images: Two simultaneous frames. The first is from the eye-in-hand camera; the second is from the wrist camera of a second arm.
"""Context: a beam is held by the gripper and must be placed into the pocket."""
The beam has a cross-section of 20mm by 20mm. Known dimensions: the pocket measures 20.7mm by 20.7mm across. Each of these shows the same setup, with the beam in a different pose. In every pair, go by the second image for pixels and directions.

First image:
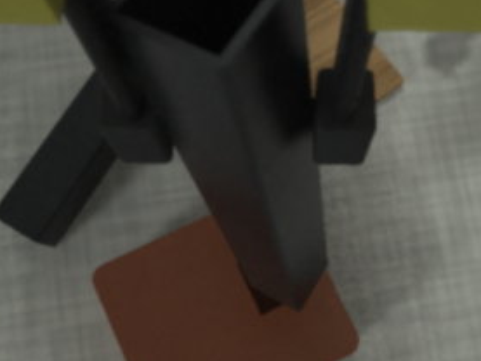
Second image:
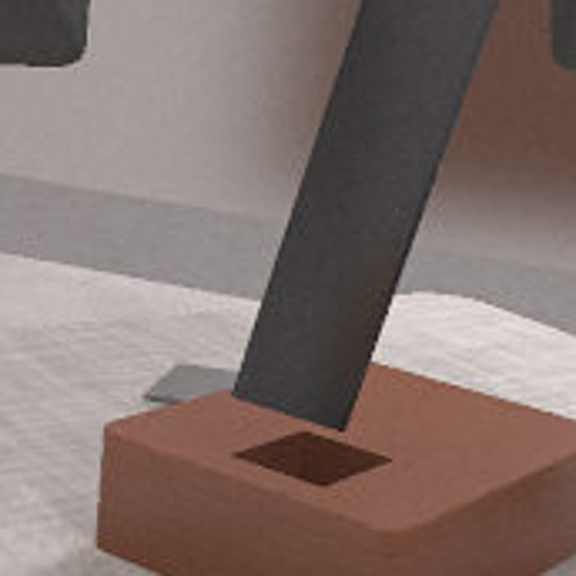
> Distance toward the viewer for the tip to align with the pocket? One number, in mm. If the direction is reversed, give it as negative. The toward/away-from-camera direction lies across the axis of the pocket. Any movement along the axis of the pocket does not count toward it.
-3
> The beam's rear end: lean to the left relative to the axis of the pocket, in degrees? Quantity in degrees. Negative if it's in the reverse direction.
-12
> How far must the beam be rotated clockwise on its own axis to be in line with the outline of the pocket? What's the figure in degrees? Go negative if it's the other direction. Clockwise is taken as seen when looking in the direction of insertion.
+34
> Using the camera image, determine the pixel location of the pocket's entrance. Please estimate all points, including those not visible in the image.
(313, 457)
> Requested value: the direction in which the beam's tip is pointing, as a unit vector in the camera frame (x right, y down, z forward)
[-0.33, 0.90, 0.29]

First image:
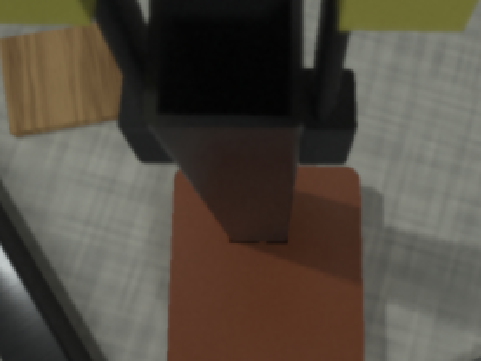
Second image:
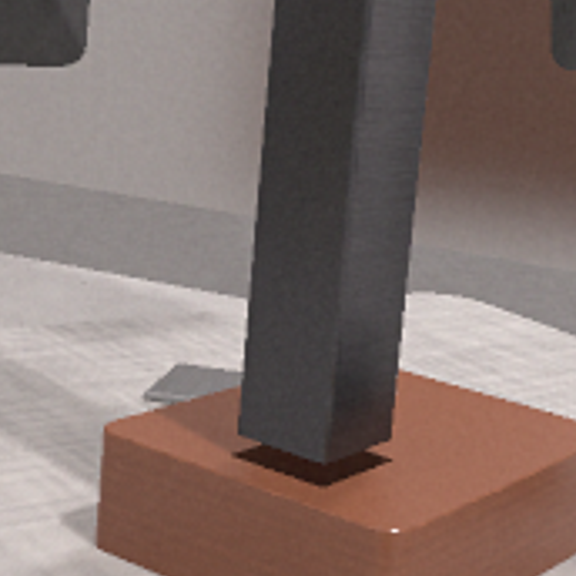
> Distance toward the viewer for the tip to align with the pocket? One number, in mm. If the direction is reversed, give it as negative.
0
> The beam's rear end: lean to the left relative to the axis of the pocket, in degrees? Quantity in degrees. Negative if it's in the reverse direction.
0
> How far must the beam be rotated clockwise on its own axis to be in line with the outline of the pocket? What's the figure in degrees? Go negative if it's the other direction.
0
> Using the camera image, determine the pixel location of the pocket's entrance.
(313, 457)
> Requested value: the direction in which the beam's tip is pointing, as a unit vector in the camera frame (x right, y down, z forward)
[-0.11, 0.98, 0.15]

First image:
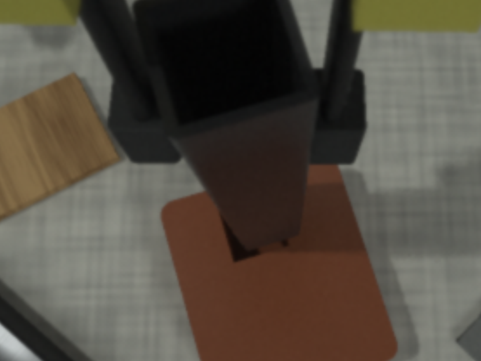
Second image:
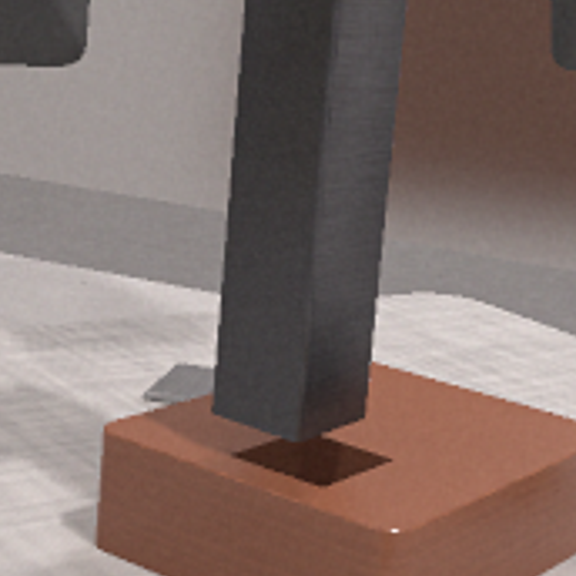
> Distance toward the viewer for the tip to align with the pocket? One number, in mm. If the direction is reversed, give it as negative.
+2
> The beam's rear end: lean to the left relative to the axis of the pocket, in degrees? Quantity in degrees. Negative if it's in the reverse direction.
0
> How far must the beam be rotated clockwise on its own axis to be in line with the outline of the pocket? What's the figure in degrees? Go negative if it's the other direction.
0
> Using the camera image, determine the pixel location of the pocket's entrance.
(313, 457)
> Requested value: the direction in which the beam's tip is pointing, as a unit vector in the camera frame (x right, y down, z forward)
[-0.11, 0.98, 0.17]

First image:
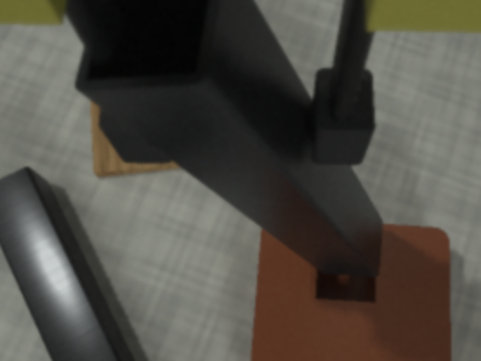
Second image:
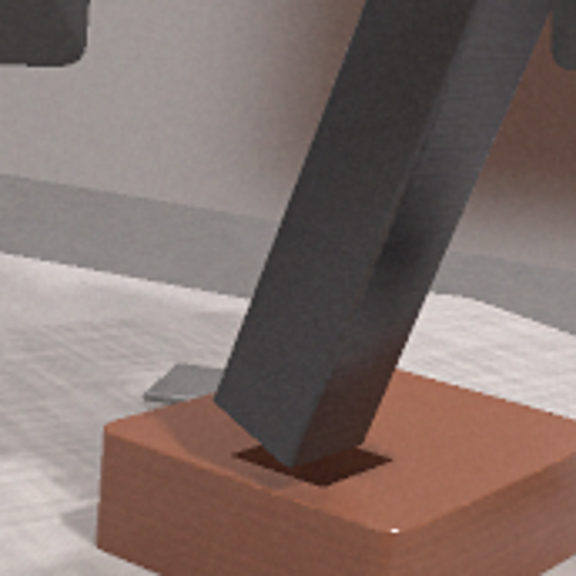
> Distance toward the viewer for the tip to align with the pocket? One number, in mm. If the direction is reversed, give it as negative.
-5
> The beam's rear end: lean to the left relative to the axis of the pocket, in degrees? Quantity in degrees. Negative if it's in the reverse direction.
-15
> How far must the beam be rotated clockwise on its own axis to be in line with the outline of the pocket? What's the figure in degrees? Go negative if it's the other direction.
-3
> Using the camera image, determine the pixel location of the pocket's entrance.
(313, 457)
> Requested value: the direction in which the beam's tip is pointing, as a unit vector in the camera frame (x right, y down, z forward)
[-0.37, 0.86, 0.35]

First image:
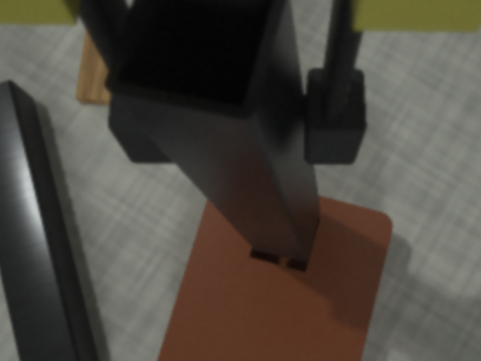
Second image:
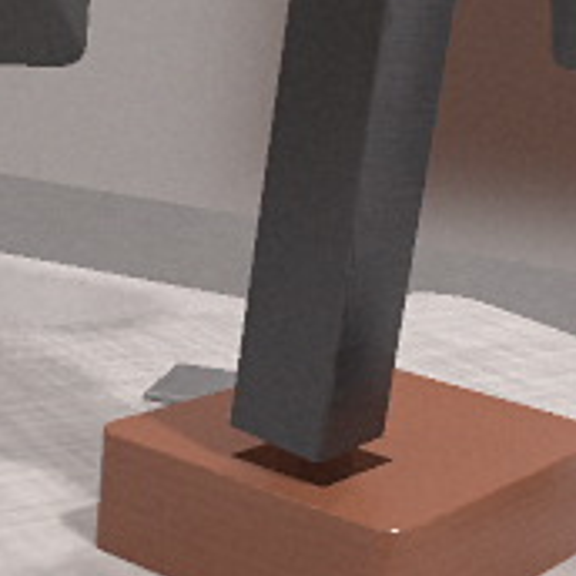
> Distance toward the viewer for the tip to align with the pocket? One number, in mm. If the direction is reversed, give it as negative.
-2
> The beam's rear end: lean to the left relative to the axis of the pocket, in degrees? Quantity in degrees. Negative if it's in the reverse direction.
-3
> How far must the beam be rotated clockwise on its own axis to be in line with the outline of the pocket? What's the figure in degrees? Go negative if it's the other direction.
+1
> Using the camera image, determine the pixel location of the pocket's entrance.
(313, 457)
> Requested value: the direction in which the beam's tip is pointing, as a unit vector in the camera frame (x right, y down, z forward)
[-0.17, 0.96, 0.22]
